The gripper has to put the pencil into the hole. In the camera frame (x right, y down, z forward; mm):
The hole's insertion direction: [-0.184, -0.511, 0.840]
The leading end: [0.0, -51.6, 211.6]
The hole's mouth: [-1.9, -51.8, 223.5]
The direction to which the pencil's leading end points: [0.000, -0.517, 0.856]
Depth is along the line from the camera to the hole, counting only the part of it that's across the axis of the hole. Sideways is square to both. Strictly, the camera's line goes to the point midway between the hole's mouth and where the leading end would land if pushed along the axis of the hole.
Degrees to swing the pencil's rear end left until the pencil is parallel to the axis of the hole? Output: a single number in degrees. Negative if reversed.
-9
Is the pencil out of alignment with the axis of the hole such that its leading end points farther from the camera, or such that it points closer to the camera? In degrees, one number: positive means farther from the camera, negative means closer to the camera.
5
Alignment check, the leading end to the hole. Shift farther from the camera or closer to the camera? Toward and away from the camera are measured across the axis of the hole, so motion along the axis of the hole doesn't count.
farther
